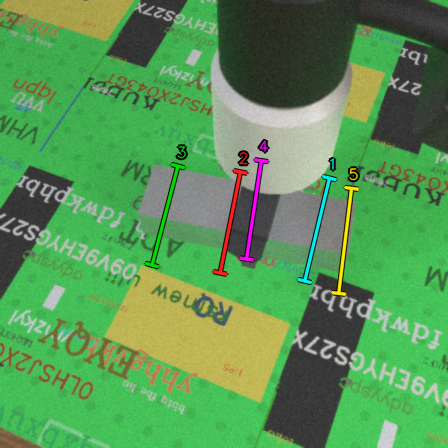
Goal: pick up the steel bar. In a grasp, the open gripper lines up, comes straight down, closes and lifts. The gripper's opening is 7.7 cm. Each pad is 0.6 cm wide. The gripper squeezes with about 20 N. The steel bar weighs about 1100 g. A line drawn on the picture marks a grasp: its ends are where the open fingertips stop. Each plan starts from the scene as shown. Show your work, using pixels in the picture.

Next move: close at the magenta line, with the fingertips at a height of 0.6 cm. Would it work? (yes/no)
Open fingertips: [246, 258] and [261, 160]
Way in: clear.
The fingers overlap it by 2.2 cm from their tips.
Width at the pads: 3.7 cm
Once gripped, the pads press on it head-on.
Weight: about 1100 g
Center of mass: [246, 218], 0.4 cm horizontally from the middle of where it's gripped
The pads can hold that.
Answer: yes

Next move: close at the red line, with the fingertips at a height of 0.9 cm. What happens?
Open fingertips: [220, 272] and [240, 171]
Way in: clear.
The fingers overlap it by 1.9 cm from their tips.
Width at the pads: 3.7 cm
Once gripped, the pads press on it head-on.
Weight: about 1100 g
Center of mass: [246, 218], 1.1 cm horizontally from the middle of where it's gripped
The pads can hold that.
Answer: It's held firmly, and lifts cleanly.
